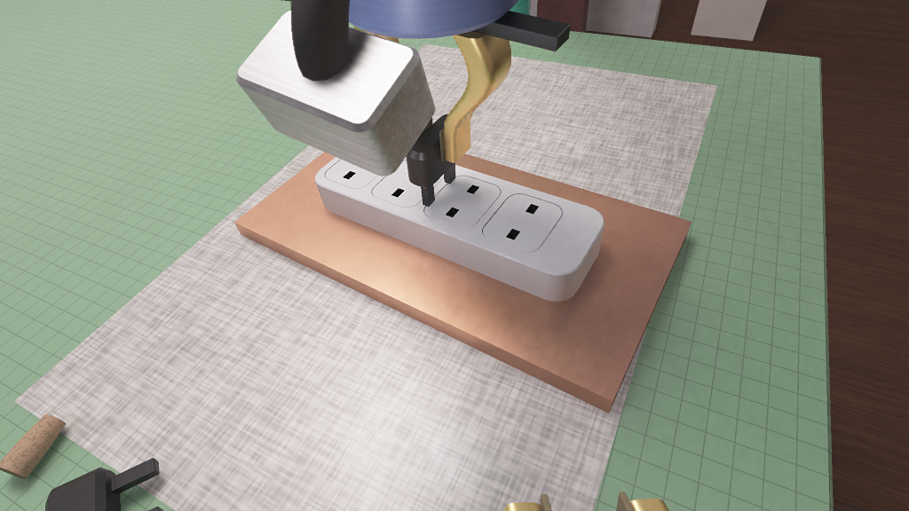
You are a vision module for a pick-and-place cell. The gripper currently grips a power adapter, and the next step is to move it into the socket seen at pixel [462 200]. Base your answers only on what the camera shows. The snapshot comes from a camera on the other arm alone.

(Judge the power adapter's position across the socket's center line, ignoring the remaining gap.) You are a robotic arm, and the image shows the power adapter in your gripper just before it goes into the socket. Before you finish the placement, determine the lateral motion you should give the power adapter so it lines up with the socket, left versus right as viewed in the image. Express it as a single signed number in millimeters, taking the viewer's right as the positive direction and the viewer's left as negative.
+12.4 mm

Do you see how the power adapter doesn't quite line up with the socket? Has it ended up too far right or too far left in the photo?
It's ended up too far left.

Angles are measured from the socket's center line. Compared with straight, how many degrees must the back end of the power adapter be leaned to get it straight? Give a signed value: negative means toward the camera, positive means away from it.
+3°

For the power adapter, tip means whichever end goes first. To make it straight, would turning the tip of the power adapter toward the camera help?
Yes

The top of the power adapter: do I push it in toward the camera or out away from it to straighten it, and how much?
Out away from the camera, 3 degrees

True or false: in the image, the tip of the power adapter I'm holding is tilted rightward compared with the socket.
False

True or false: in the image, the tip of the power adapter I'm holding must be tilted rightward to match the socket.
True

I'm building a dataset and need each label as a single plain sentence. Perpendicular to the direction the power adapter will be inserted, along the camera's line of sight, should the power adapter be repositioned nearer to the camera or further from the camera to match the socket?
It should be repositioned nearer to the camera.

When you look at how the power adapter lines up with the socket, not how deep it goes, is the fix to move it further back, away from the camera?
No
